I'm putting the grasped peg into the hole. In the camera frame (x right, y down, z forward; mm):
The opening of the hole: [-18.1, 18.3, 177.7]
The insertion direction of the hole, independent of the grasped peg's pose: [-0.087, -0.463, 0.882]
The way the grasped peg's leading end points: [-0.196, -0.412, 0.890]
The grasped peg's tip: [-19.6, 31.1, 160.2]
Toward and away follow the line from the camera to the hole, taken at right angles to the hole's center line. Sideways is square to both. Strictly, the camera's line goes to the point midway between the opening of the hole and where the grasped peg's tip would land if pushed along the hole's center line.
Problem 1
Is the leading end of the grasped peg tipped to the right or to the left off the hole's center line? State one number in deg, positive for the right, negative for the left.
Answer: -6

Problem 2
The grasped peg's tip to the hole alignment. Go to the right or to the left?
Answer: Right

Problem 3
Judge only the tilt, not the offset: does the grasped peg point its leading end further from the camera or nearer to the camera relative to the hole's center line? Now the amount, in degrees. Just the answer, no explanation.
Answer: Further, 3°

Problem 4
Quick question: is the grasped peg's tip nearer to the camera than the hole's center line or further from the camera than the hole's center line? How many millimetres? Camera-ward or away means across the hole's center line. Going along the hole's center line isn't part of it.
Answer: Further, 3.4 mm
